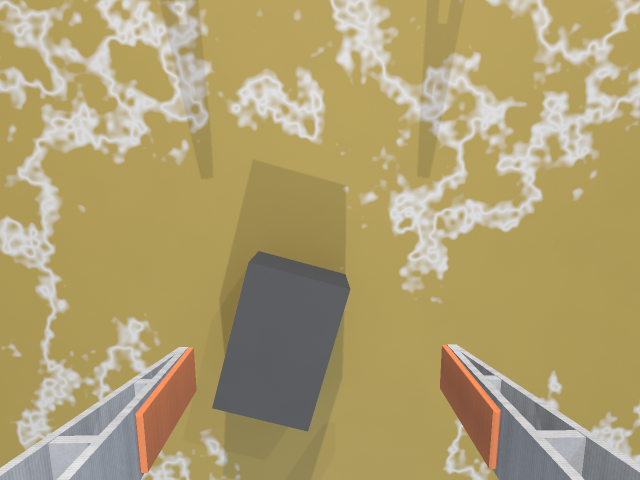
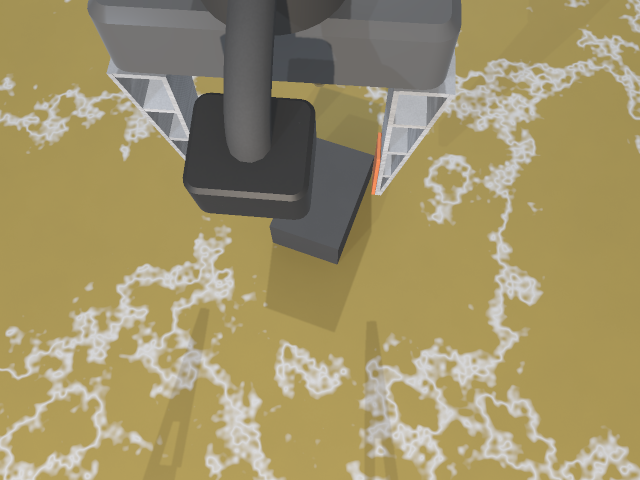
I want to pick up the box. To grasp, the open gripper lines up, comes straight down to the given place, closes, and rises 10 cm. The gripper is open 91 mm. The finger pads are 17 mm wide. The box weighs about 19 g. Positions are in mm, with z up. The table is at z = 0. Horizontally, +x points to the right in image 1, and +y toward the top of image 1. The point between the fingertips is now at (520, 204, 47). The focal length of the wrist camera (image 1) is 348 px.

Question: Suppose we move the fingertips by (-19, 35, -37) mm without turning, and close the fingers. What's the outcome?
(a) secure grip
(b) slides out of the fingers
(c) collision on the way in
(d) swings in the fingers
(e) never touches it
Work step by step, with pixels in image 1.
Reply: Open fingertips: (177, 257) and (375, 256)
Their height above the table: 10 mm
Way in: clear.
The fingers overlap it by 15 mm from their tips.
They meet a corner or a slope.
That's too steep for friction to hold.
Answer: b
